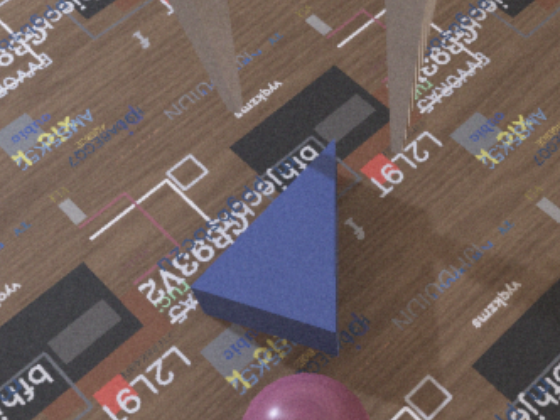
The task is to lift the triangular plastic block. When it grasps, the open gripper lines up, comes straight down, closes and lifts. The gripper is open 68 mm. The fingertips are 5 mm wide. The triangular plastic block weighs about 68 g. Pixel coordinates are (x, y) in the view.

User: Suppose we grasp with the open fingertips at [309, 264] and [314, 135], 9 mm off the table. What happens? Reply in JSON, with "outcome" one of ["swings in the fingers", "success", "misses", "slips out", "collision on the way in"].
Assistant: {"outcome": "collision on the way in"}
